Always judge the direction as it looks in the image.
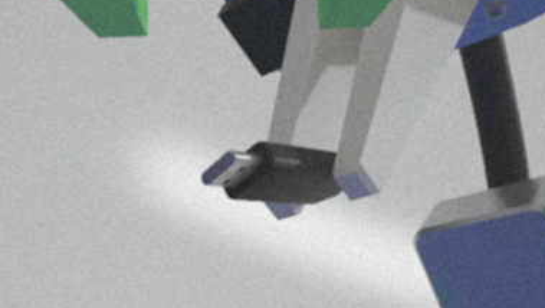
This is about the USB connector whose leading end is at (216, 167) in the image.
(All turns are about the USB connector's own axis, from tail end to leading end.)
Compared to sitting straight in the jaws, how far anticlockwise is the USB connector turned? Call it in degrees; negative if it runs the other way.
19
